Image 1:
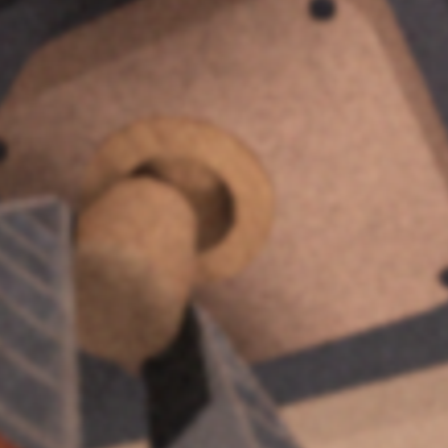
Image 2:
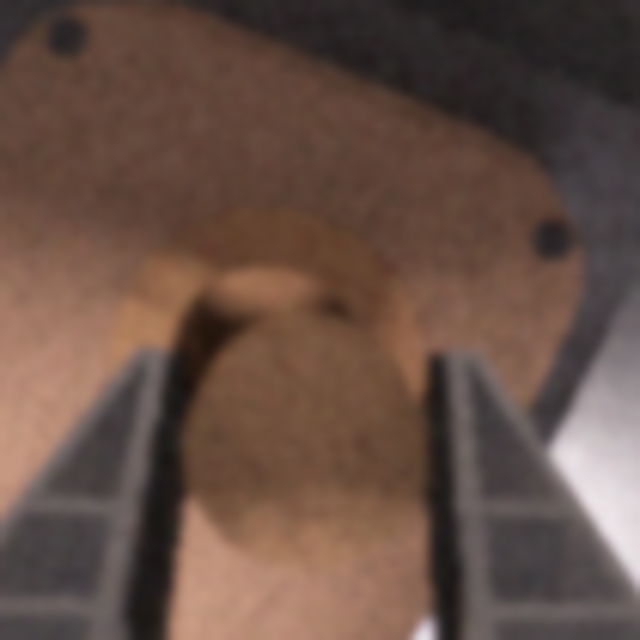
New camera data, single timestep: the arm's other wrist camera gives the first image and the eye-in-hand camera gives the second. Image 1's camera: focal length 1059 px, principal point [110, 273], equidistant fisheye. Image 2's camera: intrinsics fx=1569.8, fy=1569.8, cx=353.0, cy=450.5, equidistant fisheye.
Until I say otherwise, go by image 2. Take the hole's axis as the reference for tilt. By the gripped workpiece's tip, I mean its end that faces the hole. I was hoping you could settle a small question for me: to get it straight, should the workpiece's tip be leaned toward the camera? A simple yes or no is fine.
Yes
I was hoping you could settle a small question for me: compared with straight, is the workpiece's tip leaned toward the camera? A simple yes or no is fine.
No
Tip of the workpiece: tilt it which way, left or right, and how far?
4° to the right
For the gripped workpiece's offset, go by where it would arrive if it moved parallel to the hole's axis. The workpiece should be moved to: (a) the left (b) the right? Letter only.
a
